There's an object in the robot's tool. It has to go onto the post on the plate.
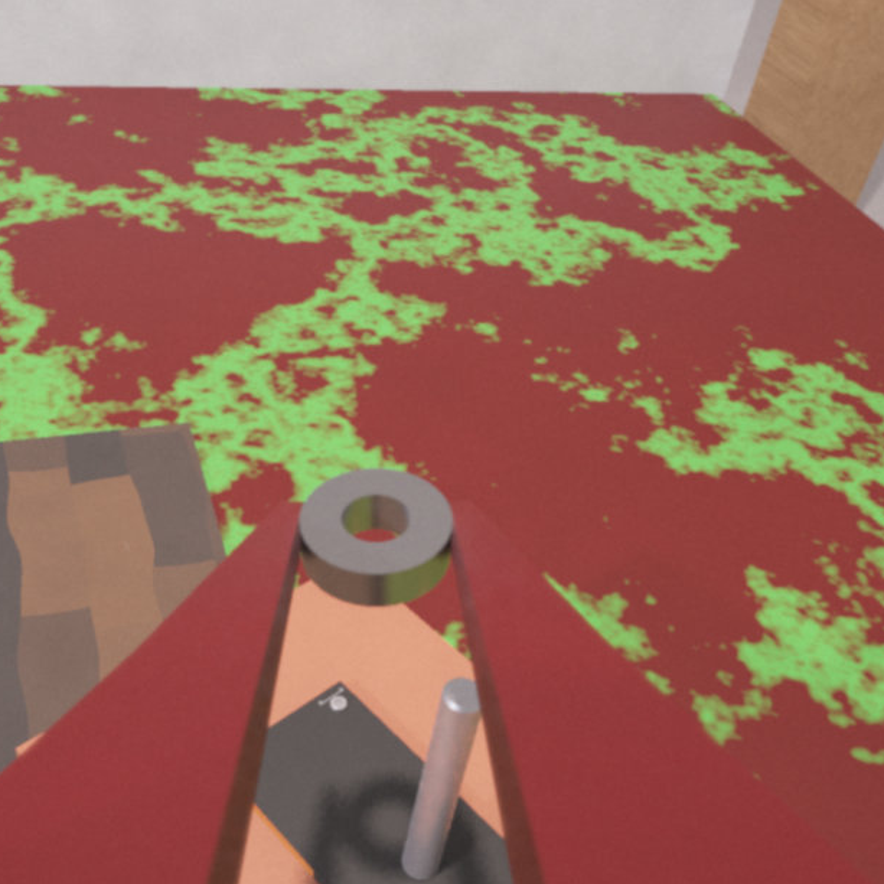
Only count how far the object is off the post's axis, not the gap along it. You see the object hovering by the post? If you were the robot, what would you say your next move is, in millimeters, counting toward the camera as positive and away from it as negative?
-6 mm

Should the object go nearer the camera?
No

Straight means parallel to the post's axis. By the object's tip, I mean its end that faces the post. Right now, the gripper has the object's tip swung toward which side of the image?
Right

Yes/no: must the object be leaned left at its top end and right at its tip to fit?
no

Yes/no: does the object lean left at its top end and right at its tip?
yes

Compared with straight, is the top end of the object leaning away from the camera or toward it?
Toward

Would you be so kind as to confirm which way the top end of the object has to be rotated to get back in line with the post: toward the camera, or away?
Away

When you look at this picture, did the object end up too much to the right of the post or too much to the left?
left

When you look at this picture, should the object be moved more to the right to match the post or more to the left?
right
